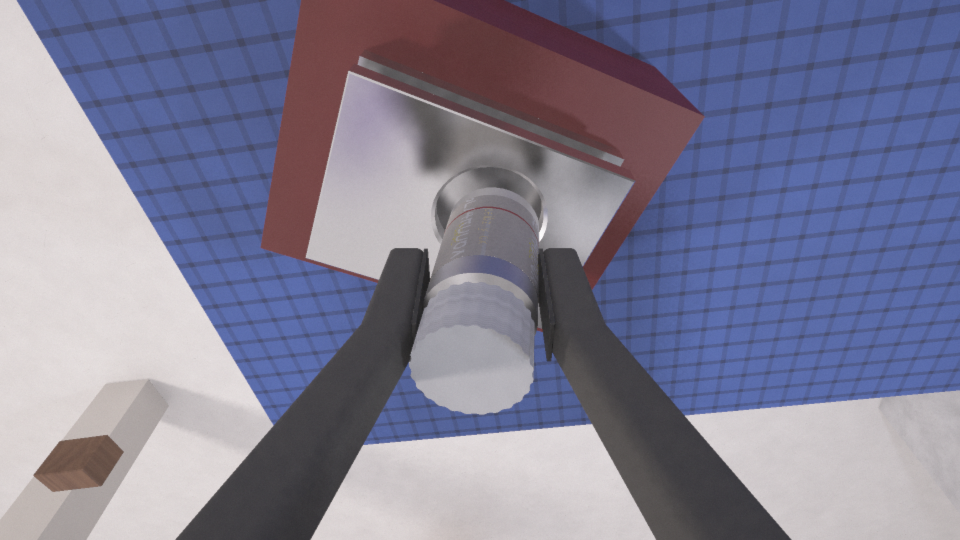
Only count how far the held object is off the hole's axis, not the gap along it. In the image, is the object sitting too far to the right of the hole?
Yes
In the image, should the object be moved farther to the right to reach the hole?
No
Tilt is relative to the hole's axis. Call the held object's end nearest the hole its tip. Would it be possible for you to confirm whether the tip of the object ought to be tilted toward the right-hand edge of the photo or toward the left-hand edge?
It ought to be tilted toward the left-hand edge.
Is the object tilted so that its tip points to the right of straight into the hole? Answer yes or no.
yes
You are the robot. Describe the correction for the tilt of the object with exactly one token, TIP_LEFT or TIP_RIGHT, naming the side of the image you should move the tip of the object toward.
TIP_LEFT
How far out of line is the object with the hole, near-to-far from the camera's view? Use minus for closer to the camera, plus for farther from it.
-3.3 mm
